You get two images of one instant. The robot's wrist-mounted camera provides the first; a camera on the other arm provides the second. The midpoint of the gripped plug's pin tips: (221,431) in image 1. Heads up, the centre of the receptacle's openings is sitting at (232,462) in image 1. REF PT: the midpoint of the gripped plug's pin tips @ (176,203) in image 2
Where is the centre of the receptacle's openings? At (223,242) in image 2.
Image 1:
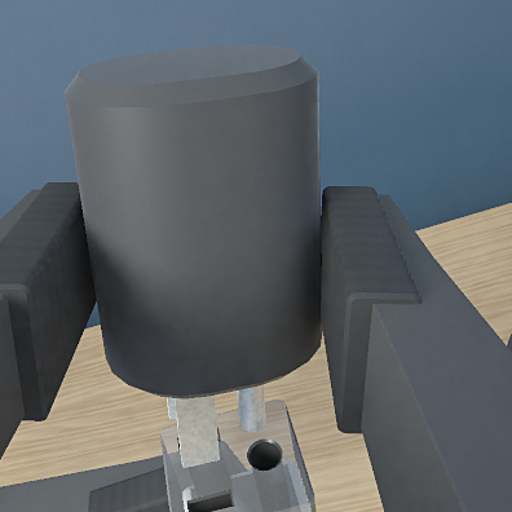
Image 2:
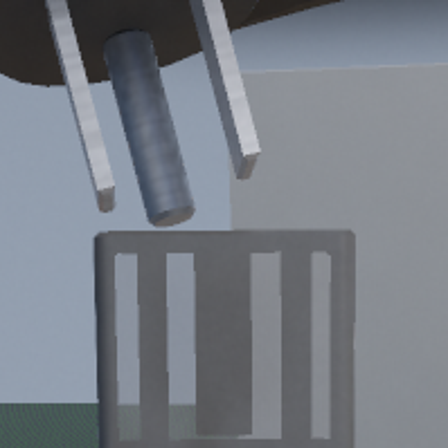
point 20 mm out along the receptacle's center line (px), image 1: (212,392)
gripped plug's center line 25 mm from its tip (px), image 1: (210,309)
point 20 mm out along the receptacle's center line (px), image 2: (220,14)
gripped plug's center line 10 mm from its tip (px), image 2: (148,96)
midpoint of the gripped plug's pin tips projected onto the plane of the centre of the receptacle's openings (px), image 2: (176,242)
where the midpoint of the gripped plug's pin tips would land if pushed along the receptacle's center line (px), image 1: (224,443)
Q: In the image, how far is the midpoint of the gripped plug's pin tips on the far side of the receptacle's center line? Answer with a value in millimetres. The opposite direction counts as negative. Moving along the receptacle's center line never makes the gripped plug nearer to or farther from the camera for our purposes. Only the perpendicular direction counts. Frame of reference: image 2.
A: -1
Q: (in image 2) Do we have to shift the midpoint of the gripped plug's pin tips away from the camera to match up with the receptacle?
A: yes
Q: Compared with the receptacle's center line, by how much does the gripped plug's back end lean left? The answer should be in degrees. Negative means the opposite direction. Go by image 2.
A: 14
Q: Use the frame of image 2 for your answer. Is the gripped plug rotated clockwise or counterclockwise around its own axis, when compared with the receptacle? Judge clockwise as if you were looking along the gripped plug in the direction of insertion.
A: counterclockwise
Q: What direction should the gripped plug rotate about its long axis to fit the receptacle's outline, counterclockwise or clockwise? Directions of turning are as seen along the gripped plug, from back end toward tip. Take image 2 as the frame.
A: clockwise
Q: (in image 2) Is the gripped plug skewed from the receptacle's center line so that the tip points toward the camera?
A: yes
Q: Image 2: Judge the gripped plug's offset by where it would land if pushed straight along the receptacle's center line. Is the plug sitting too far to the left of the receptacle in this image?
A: Yes
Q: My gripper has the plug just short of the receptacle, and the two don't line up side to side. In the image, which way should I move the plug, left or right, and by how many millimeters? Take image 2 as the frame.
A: Right, 4 mm
